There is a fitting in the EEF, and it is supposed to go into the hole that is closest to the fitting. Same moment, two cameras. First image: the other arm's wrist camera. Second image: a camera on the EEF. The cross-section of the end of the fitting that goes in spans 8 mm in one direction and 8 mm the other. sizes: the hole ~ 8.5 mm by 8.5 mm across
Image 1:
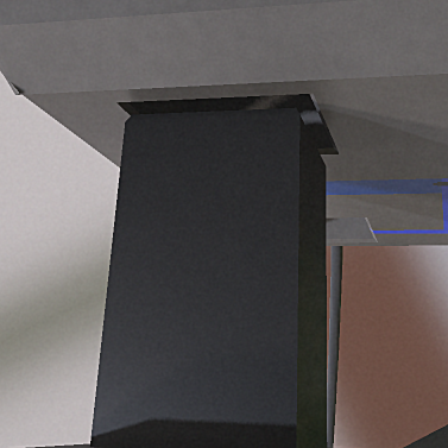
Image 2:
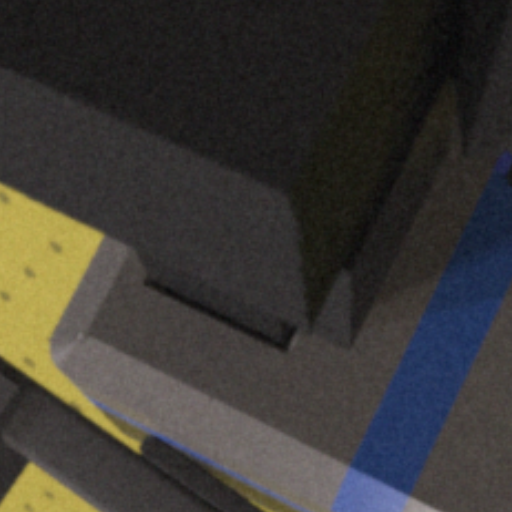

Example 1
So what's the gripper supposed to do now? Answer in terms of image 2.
It's lined up and straight, so slide it straight in.
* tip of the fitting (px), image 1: (232, 137)
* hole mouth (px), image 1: (236, 130)
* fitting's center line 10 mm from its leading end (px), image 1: (222, 358)
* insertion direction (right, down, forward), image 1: [0.04, -0.90, 0.43]
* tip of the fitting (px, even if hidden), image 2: (249, 248)
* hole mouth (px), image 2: (251, 247)
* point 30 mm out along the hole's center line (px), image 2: (203, 39)
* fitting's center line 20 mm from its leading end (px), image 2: (221, 129)
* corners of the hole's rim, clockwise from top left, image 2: (216, 151), (355, 213), (286, 349), (148, 282)
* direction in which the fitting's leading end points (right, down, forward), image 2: [0.19, 0.29, 0.94]
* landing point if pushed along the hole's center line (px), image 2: (249, 250)
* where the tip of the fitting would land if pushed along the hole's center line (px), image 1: (233, 130)
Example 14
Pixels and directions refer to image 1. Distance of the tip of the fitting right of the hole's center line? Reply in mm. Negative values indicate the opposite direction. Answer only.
-0.2
